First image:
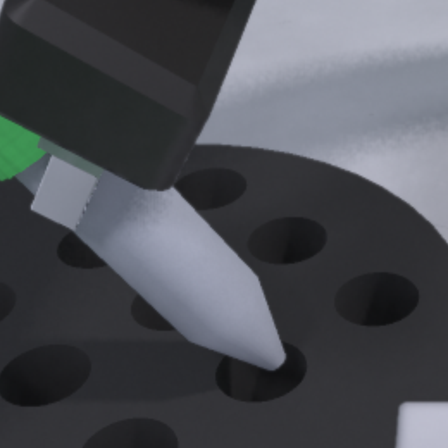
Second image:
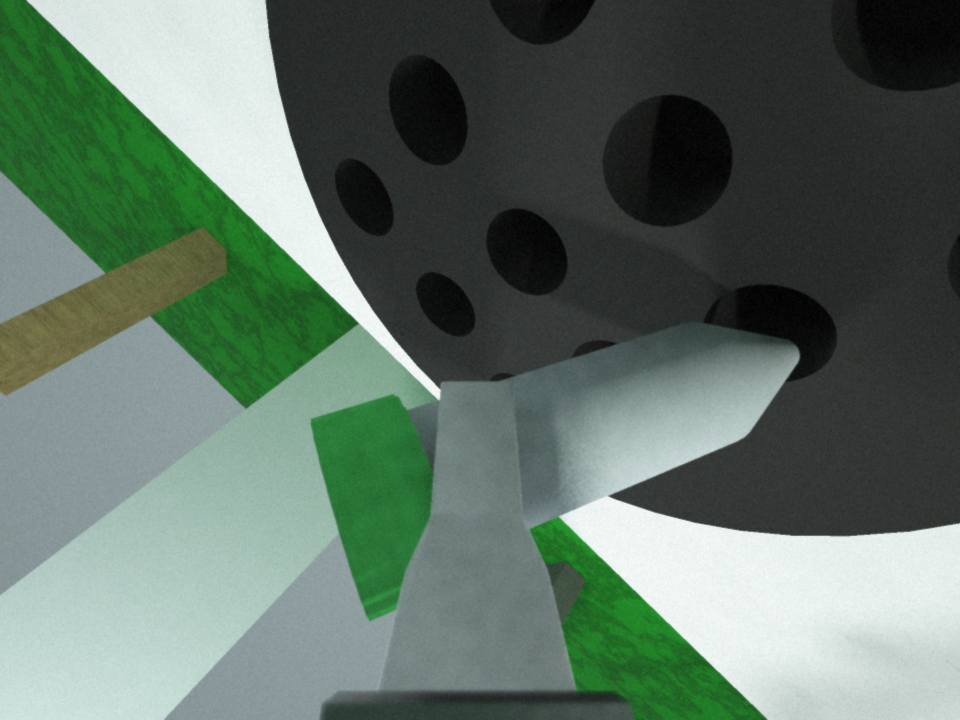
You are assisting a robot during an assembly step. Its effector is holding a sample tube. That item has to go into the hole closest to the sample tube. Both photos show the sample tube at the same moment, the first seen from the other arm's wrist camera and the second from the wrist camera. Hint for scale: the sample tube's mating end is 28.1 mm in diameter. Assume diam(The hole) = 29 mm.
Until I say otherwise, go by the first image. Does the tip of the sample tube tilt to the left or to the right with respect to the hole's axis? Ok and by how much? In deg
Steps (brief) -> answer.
Tip at (276, 362)
50 mm back along its center line: (162, 248)
If it were straight, that would be at (246, 229)
The difference has a component of 87.3 px to the left
At about 3.63 px/mm, that's 87.3 / 3.63 = 24.0 mm
Its rear end leans asin(24.0 / 50) = 29° that way, so its tip points to the right
Final answer: 29° right
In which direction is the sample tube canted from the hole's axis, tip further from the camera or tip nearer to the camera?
Nearer
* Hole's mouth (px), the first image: (261, 370)
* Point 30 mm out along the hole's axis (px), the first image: (243, 296)
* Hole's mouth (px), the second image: (764, 336)
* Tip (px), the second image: (785, 353)
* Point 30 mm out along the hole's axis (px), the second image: (731, 414)
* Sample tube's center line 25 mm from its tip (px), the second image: (704, 382)
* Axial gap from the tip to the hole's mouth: 3.5 mm
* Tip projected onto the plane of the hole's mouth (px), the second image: (788, 344)
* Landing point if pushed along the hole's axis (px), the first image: (278, 370)
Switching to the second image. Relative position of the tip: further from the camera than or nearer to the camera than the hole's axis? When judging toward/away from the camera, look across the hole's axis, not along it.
Further
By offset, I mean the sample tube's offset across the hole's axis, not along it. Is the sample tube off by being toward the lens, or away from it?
Away from the lens, 0.7 mm.
